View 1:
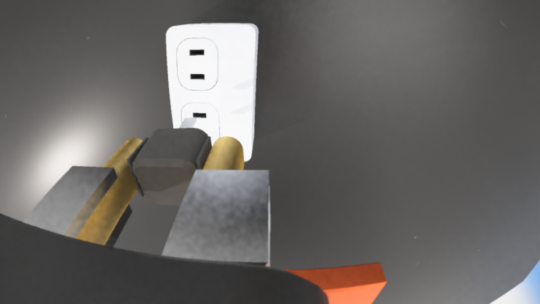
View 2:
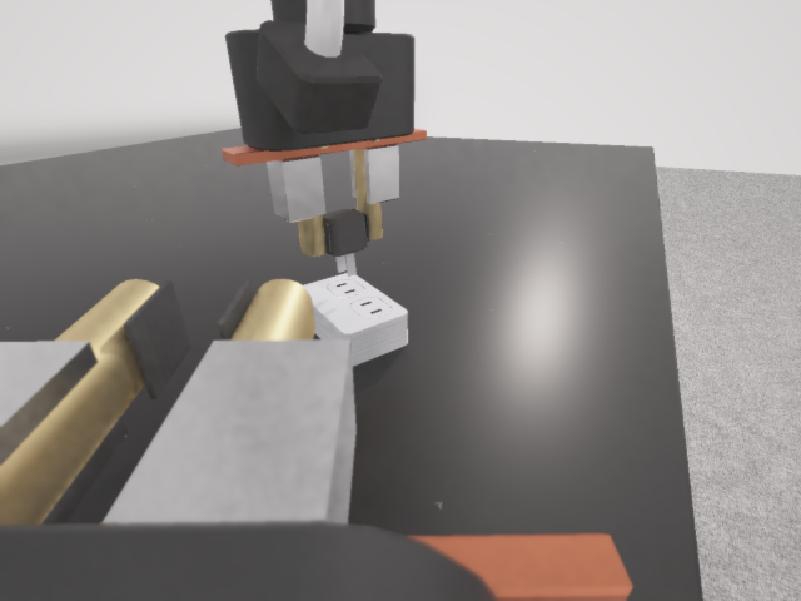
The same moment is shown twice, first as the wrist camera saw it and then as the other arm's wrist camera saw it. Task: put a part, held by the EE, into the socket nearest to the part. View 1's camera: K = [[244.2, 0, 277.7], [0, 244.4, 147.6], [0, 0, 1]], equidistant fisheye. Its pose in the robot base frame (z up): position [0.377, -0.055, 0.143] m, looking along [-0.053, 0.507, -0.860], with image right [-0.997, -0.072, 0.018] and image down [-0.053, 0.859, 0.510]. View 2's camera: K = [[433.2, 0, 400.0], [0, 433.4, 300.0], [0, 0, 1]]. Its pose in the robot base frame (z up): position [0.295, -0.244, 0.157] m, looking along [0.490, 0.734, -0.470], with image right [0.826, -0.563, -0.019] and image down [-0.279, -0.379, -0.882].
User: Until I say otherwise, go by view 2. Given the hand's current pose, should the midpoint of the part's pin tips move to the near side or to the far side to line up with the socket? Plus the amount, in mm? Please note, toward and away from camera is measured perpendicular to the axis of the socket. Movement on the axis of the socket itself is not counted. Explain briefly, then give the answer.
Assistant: View 2: leading end at [347, 273], socket at [345, 288]
View 1: leading end at [193, 129], socket at [200, 125]
Let g be the gap along the axis, d the offset away from view 2's camera, and s the offset to the right in view 2
s ≈ 1.8 mm
In view 2 it looks 9.8 mm out along the axis: 0.9 g + 0.44 d = 9.8
In view 1 it looks 3.5 mm out along the axis: 0.5 g + 0.86 d + 0.09 s = 3.5
Solving: g = 12.6 mm, d = -3.4 mm
Final answer: far side, 3.4 mm
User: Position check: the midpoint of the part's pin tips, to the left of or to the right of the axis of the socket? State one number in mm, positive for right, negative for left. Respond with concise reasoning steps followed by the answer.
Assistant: Leading end at [347, 273], socket at [345, 288]
Gap along the axis ≈ 12.6 mm
Pushed straight in, it lands at [348, 290]
Its miss has a component of 2.5 px right
Scale that way ≈ 1.45 px/mm
Offset = 2.5 / 1.45 = 1.7 mm
Final answer: 1.7
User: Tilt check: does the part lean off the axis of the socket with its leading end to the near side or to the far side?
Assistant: near side
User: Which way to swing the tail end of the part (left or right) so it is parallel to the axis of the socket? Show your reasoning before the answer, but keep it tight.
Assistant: Leading end at [347, 273]
30 mm back along its center line: [341, 230]
If it were straight, that would be at [343, 231]
The difference has a component of 2.3 px left
At about 1.55 px/mm, that's 2.3 / 1.55 = 1.5 mm
Its tail end leans asin(1.5 / 30) = 3° that way, so its leading end points right
Final answer: right
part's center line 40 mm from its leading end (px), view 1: [167, 186]
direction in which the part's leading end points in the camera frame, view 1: [-0.02, -0.59, 0.80]
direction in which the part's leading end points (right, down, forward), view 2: [0.08, 0.91, 0.40]
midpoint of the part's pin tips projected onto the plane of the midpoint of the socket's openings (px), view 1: [199, 119]
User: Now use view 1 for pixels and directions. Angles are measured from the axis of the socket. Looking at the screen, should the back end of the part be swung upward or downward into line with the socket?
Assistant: upward
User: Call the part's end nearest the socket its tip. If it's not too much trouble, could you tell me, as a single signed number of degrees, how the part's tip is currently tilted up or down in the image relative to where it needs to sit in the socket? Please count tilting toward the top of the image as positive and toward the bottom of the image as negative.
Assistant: +6°
